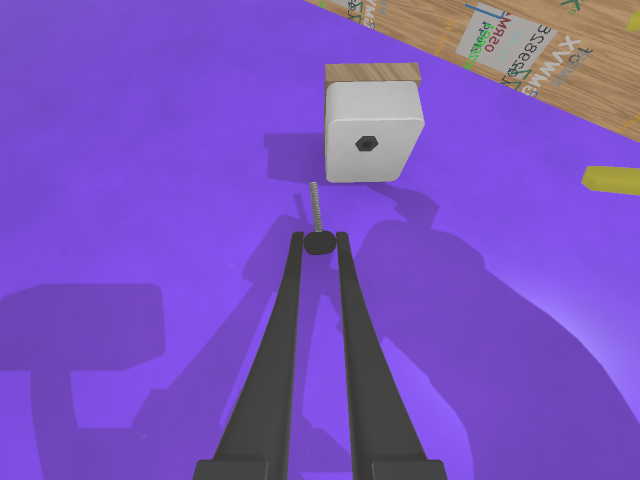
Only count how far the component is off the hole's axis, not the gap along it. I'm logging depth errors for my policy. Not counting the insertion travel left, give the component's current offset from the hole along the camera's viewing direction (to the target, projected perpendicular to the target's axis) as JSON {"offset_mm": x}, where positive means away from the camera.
{"offset_mm": 22}

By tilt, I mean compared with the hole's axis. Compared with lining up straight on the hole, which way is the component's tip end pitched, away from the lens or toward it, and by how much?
Toward the lens, 12°

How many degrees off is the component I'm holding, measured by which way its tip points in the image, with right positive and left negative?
-4°

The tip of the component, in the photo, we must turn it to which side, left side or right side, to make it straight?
right

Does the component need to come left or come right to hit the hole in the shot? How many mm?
Right, 31 mm
